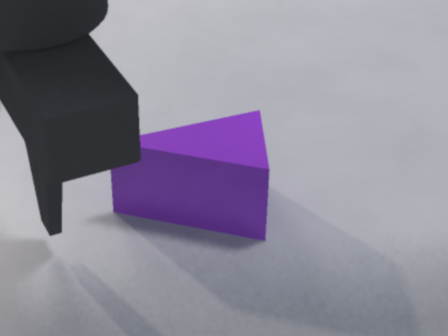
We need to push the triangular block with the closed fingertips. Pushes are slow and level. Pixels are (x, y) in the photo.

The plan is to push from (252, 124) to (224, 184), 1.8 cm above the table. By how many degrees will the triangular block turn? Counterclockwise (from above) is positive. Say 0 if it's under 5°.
-44
